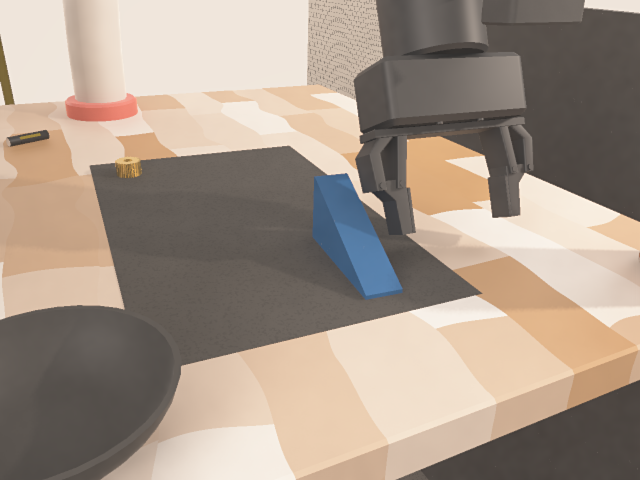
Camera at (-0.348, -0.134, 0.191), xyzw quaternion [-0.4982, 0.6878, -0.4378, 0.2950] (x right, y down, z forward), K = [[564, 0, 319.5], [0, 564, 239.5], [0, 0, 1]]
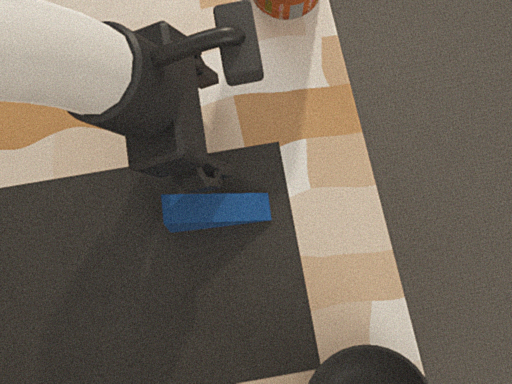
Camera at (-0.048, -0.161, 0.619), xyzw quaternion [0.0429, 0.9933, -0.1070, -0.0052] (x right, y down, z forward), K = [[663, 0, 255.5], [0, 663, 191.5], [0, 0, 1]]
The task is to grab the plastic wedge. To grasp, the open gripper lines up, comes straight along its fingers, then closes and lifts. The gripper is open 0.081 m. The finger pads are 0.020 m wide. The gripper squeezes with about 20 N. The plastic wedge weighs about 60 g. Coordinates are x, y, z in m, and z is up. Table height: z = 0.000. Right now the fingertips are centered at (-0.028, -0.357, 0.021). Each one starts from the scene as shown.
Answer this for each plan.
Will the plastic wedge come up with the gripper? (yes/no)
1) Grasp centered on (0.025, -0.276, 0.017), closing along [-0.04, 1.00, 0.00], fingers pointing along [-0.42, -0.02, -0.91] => yes
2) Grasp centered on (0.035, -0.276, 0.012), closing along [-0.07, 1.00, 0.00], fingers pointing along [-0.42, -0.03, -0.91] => no
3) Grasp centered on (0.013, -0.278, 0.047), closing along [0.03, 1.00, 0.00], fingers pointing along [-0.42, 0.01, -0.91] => yes
